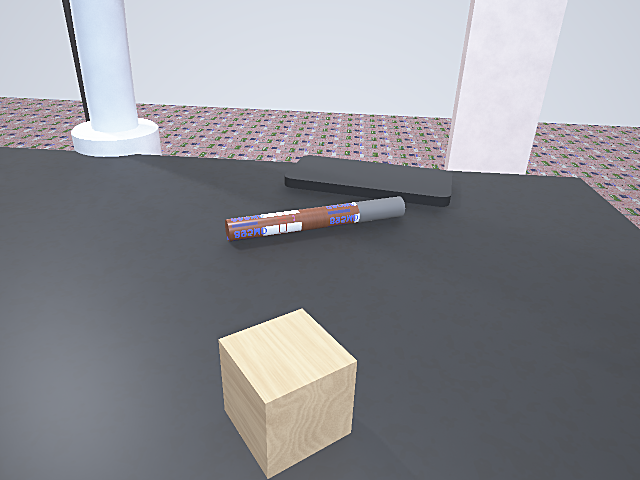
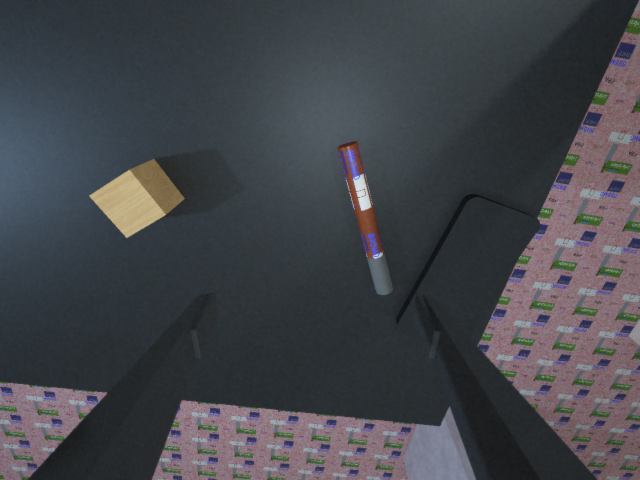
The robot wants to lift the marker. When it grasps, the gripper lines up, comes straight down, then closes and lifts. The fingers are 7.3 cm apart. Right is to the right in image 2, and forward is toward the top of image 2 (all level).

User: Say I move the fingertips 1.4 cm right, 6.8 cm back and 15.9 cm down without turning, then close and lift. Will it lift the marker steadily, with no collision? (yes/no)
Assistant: no

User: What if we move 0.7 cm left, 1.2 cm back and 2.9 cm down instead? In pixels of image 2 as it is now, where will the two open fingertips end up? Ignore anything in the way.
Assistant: [222, 289] and [378, 289]

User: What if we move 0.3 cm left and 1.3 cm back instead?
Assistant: [214, 333] and [402, 333]
